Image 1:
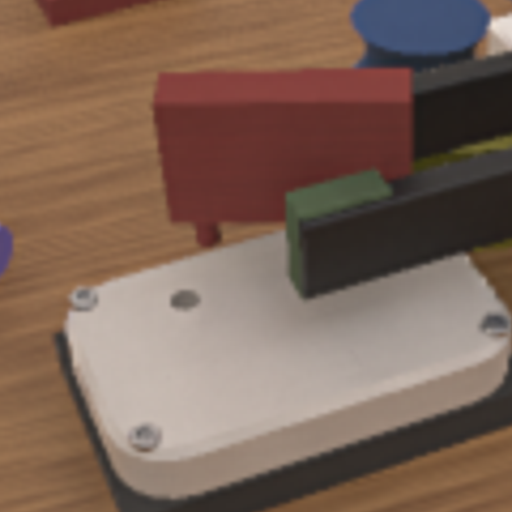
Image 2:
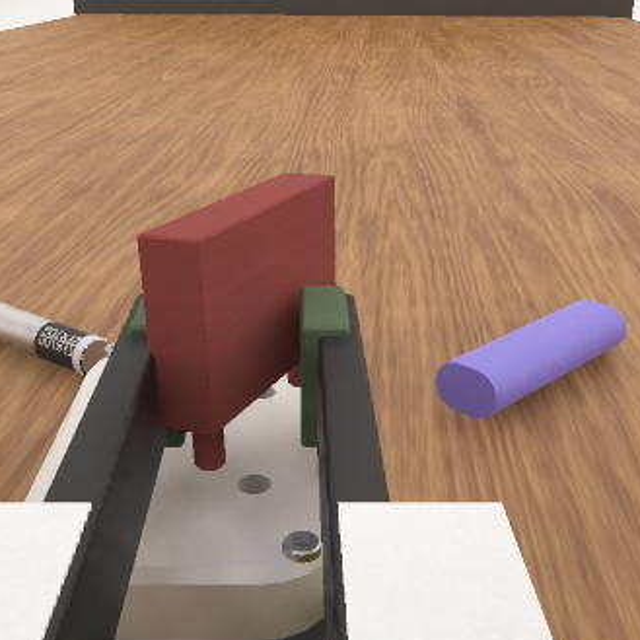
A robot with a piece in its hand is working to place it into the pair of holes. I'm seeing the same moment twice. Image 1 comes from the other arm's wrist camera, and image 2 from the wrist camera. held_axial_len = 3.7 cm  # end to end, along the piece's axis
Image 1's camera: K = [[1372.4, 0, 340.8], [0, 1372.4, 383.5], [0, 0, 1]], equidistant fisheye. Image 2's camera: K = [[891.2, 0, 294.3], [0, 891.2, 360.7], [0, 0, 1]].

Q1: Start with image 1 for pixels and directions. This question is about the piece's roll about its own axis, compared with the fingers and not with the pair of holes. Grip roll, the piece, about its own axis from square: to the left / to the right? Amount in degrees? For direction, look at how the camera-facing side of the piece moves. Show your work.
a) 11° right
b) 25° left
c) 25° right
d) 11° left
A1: Across its bottom, its midline runs from (197, 241) to (391, 239)
Square in the fingers, that would run from (202, 270) to (382, 212)
So it's rolled about 25° to the left
Final answer: b
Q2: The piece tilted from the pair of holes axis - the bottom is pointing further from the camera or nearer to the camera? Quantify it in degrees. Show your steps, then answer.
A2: If it were straight, the piece would be seen about 50° from end-on
It's seen about 47° from end-on
Its rear end leans 50 - 47 = 3° nearer to the camera, so its bottom points further from the camera
Final answer: Further, 3°
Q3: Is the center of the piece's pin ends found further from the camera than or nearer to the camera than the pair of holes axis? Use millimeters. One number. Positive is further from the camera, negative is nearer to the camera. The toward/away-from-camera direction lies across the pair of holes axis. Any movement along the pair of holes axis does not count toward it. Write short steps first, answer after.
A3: Image 1: bottom at (294, 240), pair of holes at (264, 276)
Image 2: bottom at (259, 420), pair of holes at (257, 433)
Let g be the gap along the axis, d the offset away from image 1's camera, and s the offset to the right in image 1
s ≈ 6.0 mm
In image 1 it looks 6.5 mm out along the axis: 0.75 g + 0.66 d - 0.01 s = 6.5
In image 2 it looks 2.2 mm out along the axis: 0.87 g - 0.19 d - 0.45 s = 2.2
Solving: g = 6.3 mm, d = 2.8 mm
Final answer: 2.8
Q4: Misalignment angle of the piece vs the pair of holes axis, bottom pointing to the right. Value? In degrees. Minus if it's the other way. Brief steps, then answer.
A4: Bottom at (294, 240)
30 mm back along its center line: (284, 117)
If it were straight, that would be at (288, 112)
The difference has a component of 4.3 px to the left
At about 5.62 px/mm, that's 4.3 / 5.62 = 0.8 mm
Its rear end leans asin(0.8 / 30) = 2° that way, so its bottom points to the right
Final answer: 2
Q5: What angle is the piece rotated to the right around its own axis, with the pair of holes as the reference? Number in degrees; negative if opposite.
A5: -25
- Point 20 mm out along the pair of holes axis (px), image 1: (259, 195)
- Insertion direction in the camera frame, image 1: [0.01, 0.69, 0.72]
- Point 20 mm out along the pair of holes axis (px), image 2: (255, 330)
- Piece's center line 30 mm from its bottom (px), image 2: (250, 247)
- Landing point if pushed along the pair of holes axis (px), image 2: (260, 452)
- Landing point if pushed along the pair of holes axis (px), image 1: (295, 265)
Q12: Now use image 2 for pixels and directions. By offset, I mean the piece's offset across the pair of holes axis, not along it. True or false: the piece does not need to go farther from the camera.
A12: False
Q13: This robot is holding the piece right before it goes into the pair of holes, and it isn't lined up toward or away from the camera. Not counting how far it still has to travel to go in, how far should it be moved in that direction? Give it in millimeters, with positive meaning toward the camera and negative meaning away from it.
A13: -6.7 mm
